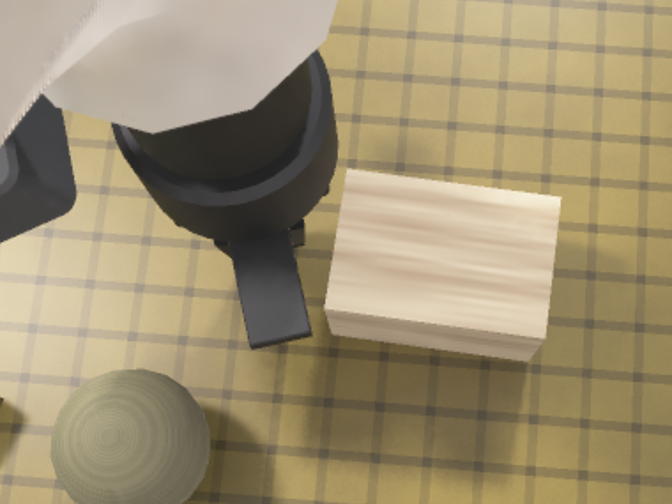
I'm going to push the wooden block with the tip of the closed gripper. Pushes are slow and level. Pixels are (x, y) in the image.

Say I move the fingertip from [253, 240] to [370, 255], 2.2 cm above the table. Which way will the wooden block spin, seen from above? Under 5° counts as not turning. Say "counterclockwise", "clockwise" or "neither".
neither
